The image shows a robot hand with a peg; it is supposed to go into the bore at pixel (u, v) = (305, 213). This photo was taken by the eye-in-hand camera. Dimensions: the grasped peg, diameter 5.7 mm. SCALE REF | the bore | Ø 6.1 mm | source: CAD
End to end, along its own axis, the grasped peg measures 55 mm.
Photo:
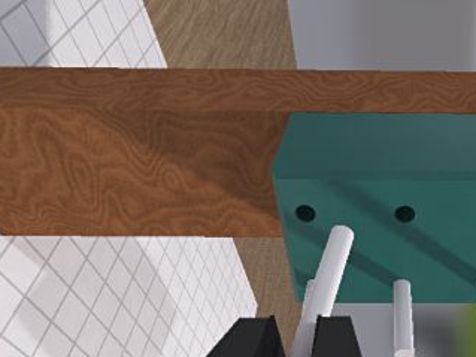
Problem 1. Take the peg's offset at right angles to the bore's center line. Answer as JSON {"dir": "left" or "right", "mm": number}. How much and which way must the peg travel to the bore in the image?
{"dir": "left", "mm": 10.7}
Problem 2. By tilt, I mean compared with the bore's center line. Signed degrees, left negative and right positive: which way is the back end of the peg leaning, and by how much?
-8°
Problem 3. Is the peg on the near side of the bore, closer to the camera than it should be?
Yes
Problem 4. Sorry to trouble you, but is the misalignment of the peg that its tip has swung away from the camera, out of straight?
No
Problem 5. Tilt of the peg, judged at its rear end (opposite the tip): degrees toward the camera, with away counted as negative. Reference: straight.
-14°
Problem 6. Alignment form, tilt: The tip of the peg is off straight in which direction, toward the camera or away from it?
The tip is off straight by 14° toward the camera.
